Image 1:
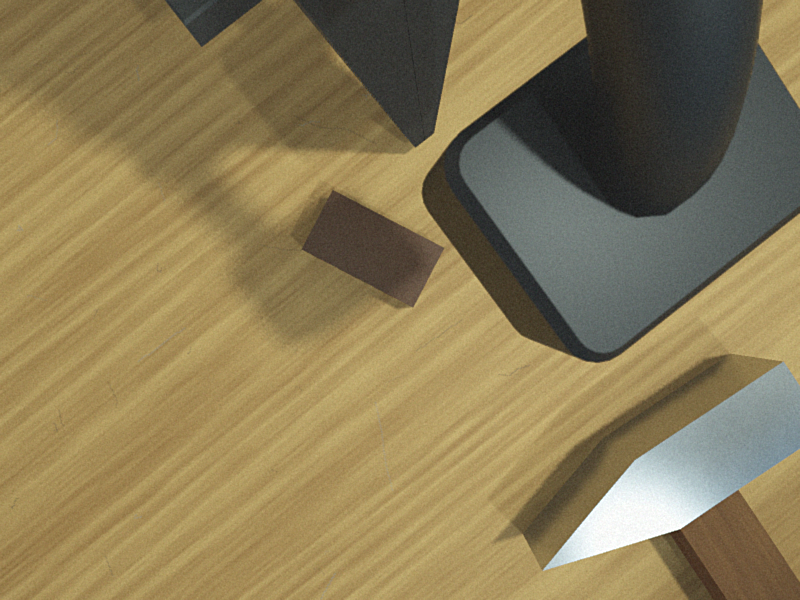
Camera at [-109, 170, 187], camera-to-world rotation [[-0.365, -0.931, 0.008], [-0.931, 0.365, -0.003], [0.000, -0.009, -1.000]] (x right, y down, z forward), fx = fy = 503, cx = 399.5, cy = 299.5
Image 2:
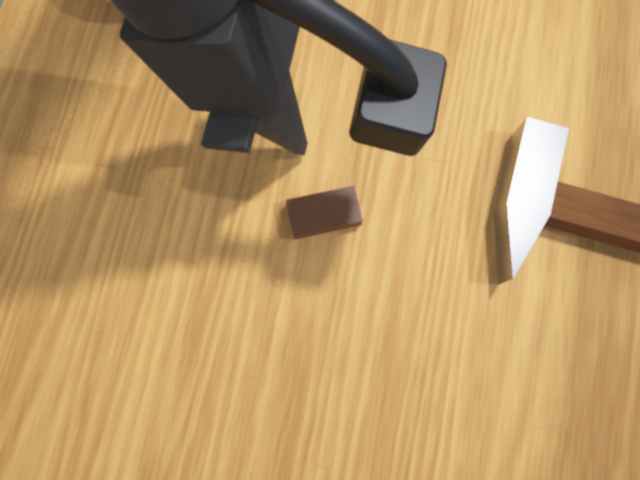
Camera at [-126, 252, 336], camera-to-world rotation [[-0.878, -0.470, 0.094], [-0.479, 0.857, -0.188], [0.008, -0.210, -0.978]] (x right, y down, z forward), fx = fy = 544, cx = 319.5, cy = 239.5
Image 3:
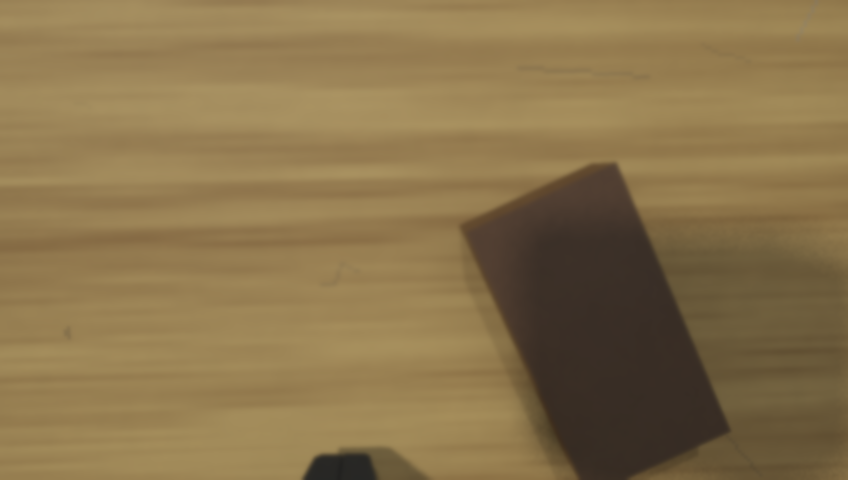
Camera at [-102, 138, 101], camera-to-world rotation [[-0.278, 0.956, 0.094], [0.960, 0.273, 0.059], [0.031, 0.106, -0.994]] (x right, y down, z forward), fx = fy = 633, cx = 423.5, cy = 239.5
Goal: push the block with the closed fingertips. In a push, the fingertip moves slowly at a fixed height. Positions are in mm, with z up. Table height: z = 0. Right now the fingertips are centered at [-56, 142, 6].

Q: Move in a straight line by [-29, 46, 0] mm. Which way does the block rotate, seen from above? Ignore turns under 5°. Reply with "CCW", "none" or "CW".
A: CCW
